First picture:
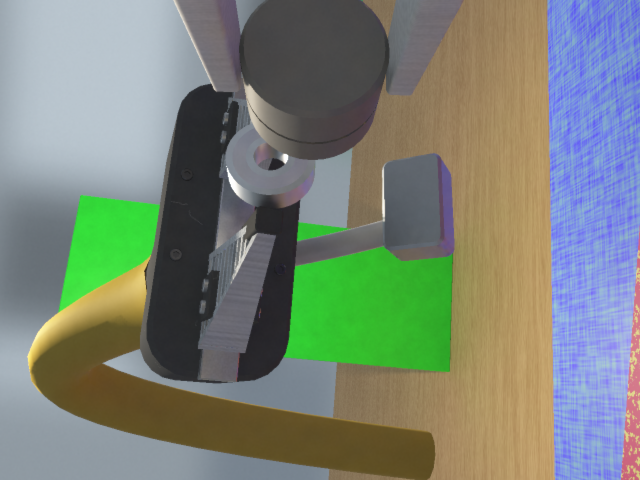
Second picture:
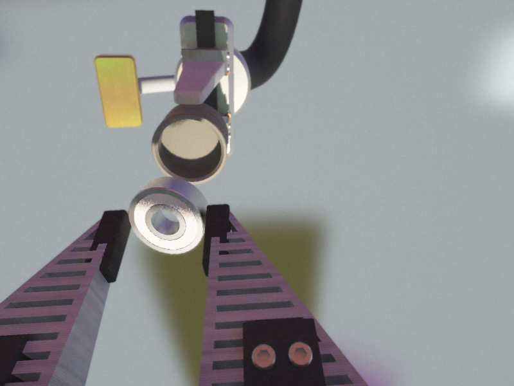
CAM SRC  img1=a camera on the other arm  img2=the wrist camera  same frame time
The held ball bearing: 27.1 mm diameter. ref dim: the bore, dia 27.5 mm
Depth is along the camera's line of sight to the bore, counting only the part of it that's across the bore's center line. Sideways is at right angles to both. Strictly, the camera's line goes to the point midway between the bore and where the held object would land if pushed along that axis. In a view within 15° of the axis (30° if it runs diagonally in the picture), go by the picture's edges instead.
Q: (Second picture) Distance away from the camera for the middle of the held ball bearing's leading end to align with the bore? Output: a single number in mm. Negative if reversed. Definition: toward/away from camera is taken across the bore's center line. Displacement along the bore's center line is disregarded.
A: -12

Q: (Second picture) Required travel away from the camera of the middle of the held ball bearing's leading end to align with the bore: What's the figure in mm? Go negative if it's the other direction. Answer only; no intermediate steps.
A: -12

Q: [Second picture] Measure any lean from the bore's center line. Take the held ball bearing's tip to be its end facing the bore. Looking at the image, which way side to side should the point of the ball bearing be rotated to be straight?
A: Left

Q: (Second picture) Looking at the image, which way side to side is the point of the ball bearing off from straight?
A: Right

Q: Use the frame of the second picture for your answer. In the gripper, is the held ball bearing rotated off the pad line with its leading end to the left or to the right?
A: right
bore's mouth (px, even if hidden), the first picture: (312, 100)
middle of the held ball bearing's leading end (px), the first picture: (270, 156)
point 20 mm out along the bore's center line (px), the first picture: (310, 134)
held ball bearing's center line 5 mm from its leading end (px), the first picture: (271, 165)
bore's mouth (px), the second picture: (189, 151)
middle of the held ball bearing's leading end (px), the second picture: (174, 209)
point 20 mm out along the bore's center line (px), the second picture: (182, 169)
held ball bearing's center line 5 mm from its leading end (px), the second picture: (169, 217)
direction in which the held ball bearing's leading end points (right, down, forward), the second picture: [0.14, -0.46, 0.88]
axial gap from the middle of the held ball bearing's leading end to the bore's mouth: 30 mm
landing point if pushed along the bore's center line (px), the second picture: (185, 175)
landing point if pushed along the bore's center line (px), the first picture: (265, 109)

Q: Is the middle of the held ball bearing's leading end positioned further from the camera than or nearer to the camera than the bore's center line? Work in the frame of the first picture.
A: nearer

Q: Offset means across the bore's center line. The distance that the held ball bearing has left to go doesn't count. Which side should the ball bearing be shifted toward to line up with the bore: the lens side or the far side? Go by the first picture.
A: the far side
